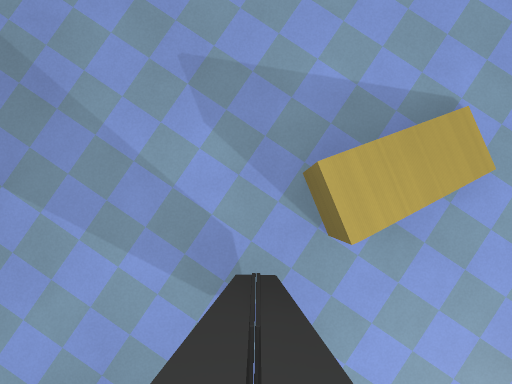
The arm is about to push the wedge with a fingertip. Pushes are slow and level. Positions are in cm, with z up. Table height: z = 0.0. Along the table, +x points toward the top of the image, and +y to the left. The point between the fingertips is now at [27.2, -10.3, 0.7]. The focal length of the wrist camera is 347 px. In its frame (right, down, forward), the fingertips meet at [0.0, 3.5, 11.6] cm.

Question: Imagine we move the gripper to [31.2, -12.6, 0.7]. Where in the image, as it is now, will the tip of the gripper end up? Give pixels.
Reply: [321, 176]

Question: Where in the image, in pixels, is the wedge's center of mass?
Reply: [385, 177]

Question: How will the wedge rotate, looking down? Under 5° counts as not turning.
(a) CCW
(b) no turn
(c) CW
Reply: c
